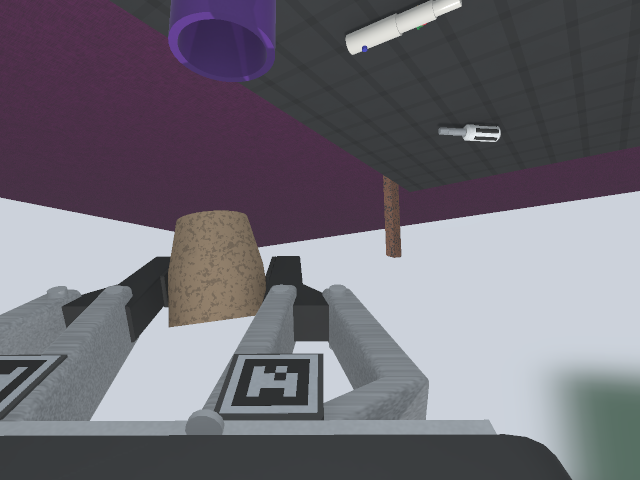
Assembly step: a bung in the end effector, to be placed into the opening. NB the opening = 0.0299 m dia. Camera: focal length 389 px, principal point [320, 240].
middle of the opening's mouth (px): [223, 51]
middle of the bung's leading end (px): [212, 219]
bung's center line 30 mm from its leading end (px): [221, 311]
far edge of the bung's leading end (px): [212, 227]
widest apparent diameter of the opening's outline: 91 px
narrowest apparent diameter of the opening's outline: 56 px
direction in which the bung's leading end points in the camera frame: [-0.13, -0.98, 0.16]
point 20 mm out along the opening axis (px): [220, 104]
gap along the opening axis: 58.6 mm
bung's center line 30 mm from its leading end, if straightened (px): [208, 312]
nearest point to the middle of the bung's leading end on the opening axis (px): [215, 215]
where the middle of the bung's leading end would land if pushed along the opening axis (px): [220, 61]
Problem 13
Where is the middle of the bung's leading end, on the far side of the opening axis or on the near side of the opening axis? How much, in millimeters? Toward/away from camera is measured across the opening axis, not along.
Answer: far side, 5.7 mm
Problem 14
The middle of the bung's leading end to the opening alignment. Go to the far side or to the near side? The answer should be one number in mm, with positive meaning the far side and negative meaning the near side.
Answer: -5.7
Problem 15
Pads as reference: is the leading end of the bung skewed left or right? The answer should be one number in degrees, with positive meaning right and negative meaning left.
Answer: -7
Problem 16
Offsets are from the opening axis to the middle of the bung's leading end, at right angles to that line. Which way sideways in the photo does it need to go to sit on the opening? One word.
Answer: right
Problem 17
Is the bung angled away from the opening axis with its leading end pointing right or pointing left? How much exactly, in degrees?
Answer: left, 8°
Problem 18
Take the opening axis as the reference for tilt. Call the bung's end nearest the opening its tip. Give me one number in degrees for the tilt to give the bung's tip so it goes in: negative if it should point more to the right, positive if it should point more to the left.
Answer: -8°
